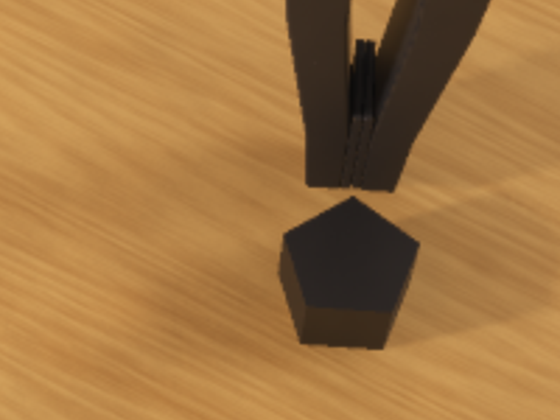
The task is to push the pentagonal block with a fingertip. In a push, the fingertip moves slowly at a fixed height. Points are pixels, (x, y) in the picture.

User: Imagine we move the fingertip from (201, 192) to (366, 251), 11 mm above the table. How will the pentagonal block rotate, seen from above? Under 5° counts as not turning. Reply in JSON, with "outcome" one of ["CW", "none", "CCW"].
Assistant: {"outcome": "CW"}
